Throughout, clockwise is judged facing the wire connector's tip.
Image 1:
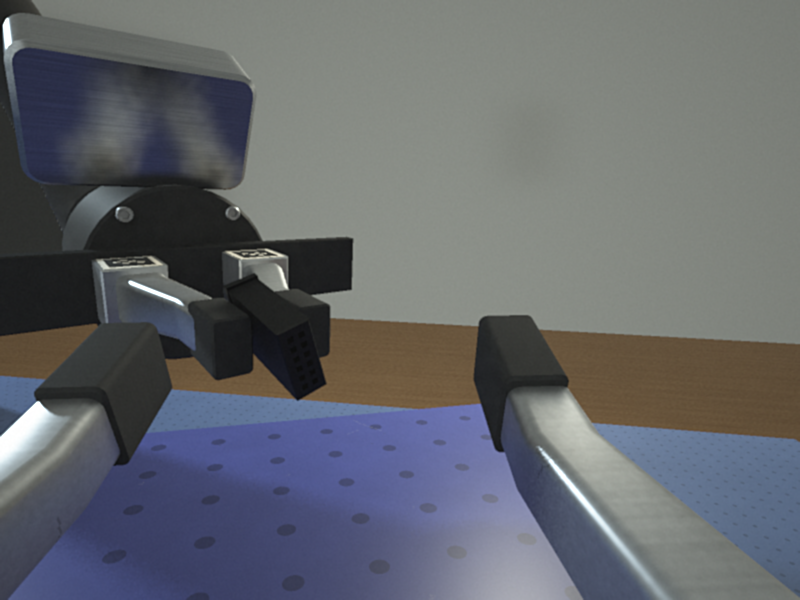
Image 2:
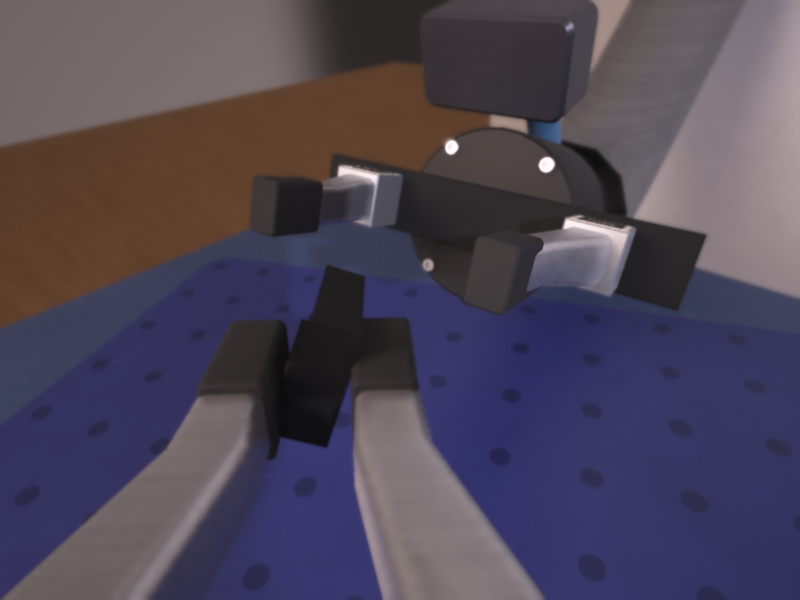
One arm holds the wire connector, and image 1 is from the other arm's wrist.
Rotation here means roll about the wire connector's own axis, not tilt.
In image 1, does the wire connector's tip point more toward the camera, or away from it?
Toward
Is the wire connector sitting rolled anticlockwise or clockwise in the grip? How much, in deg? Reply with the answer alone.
Anticlockwise, 18°
